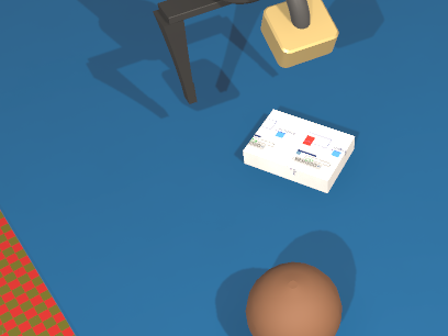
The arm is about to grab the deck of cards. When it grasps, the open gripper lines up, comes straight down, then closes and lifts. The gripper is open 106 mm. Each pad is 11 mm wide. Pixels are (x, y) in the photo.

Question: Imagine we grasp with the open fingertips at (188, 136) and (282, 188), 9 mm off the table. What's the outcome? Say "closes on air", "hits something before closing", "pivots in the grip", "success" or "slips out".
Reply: closes on air
